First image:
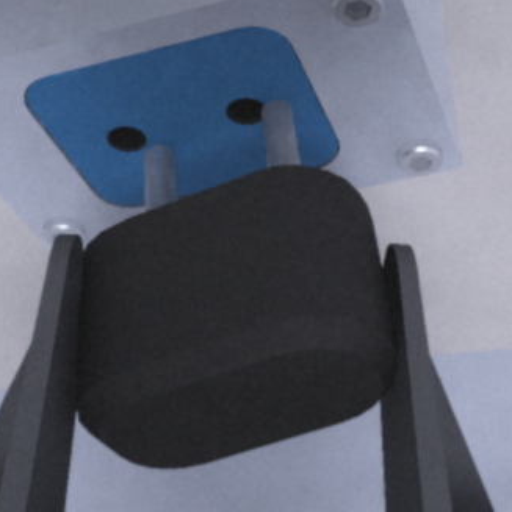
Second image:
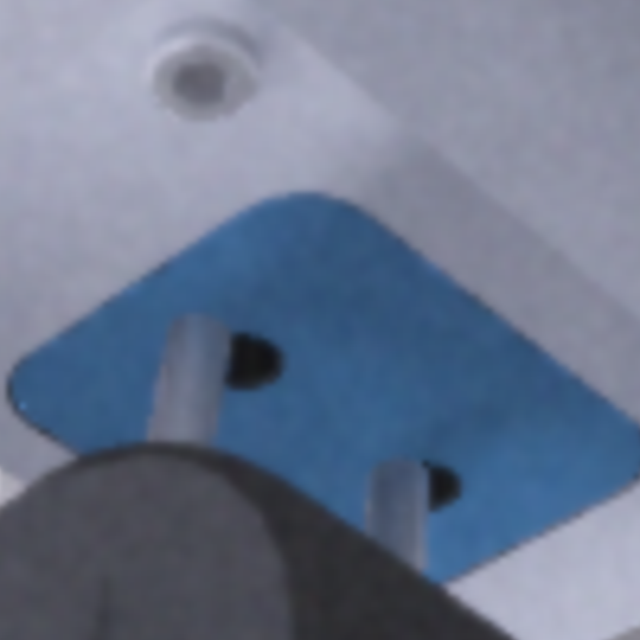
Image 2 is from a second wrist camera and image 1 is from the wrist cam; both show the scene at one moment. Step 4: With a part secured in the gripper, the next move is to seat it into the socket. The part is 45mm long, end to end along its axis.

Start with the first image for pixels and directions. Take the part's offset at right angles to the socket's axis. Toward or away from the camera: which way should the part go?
Away from the camera
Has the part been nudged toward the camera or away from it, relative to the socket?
Toward it
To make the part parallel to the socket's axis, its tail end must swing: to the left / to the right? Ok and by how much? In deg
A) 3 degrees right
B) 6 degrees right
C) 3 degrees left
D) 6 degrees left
D
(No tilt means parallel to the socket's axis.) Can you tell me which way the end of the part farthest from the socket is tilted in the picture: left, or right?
Right
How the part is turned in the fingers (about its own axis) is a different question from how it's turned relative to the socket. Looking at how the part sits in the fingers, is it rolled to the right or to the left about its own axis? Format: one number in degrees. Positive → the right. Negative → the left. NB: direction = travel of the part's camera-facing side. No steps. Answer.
-27
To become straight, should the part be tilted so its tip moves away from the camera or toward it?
It should be tilted so its tip moves toward the camera.
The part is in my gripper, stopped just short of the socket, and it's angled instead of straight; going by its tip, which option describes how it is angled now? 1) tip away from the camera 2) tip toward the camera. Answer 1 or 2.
1
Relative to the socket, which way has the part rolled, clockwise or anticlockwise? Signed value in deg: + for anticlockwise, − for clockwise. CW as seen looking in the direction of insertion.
4
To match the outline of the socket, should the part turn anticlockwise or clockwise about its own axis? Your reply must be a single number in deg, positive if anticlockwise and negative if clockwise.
-4
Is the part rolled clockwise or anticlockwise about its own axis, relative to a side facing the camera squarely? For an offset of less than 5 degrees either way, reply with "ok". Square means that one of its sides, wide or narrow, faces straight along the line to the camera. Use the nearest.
anticlockwise
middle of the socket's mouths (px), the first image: (185, 125)
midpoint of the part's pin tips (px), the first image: (216, 130)
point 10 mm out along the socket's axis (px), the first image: (181, 179)
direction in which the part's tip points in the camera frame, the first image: [-0.10, -0.72, 0.68]
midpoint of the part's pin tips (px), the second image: (302, 405)
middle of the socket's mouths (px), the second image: (335, 426)
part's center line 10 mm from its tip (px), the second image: (289, 511)
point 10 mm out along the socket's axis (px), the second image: (335, 538)
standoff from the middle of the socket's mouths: 1.4 mm
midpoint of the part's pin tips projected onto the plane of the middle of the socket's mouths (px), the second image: (302, 390)
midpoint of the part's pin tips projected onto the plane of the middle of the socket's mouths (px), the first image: (217, 123)
